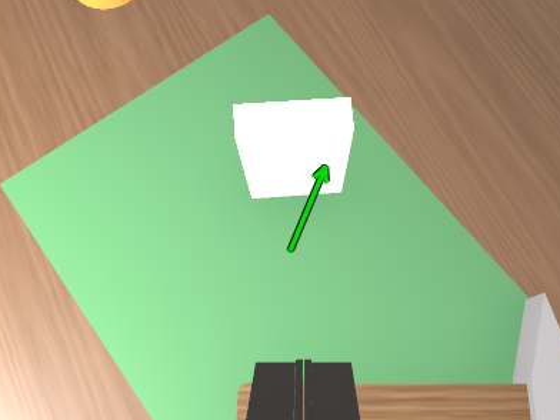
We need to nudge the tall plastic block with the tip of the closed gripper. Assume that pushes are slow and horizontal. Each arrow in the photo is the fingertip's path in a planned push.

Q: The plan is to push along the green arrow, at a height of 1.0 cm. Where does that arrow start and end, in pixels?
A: From (290, 249) to (325, 167)

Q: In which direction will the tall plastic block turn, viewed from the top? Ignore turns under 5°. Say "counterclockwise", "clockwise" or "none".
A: counterclockwise
